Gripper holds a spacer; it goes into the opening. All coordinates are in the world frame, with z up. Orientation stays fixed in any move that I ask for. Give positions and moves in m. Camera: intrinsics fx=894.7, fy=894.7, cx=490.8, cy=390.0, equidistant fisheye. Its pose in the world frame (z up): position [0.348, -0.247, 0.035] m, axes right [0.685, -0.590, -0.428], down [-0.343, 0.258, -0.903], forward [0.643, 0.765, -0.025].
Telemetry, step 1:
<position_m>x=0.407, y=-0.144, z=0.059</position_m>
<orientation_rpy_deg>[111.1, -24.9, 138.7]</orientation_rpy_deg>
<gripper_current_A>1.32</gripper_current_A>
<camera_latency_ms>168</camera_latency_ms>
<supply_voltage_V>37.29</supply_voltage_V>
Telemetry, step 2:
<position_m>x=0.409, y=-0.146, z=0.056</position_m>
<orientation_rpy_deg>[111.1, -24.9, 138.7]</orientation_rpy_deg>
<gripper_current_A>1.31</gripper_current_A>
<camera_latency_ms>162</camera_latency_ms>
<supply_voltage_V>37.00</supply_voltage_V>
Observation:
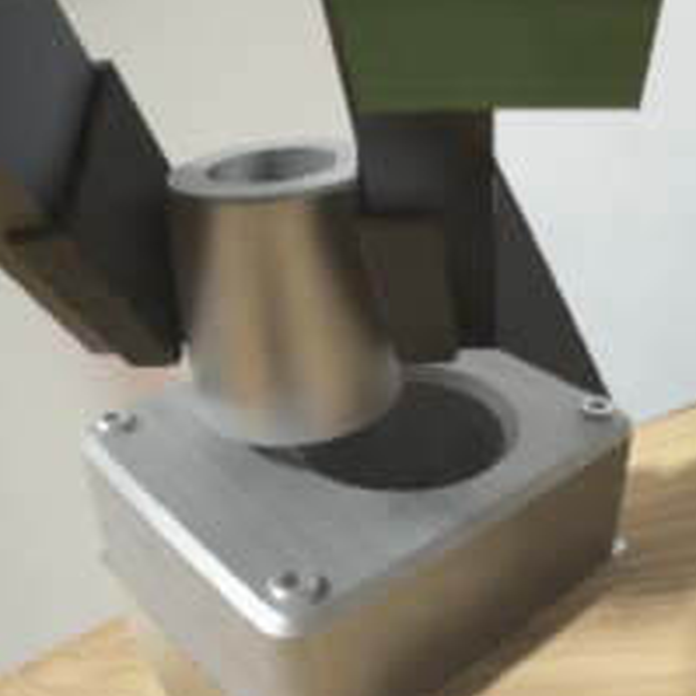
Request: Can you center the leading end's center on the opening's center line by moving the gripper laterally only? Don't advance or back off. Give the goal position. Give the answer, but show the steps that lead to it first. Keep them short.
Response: Now at x=0.409, y=-0.146, z=0.056
Move by x=0.010, y=-0.007, z=-0.006
x: 0.409 + 0.010 = 0.419
y: -0.146 - 0.007 = -0.153
z: 0.056 - 0.006 = 0.050
=> x=0.419, y=-0.153, z=0.050
